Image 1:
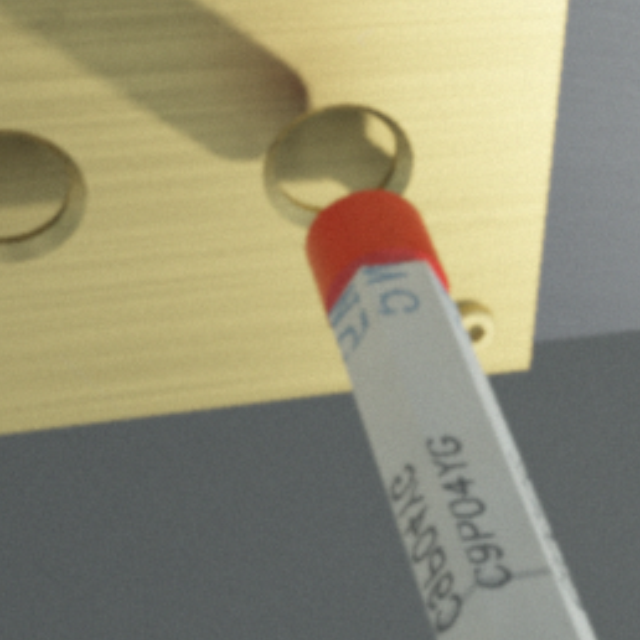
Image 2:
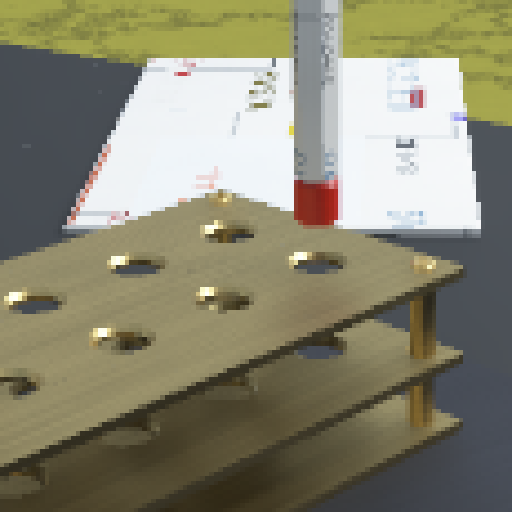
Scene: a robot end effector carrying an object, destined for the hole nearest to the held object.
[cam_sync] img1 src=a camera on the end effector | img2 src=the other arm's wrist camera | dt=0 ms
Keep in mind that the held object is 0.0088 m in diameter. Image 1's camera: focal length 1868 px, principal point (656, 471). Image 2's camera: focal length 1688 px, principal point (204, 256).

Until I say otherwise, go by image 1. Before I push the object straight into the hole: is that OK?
Yes. It's lined up and straight, so push it straight in.
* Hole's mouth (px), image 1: (339, 169)
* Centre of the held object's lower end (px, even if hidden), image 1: (362, 232)
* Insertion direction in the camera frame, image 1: [-0.33, -0.67, 0.67]
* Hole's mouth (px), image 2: (317, 261)
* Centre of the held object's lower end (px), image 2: (317, 221)
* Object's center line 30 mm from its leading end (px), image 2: (316, 60)
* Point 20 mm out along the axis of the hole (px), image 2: (317, 158)
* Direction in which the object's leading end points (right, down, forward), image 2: [0.03, 0.93, 0.36]
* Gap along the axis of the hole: 8.0 mm
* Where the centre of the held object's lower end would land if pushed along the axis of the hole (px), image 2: (317, 262)
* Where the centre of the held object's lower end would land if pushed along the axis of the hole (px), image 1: (338, 170)
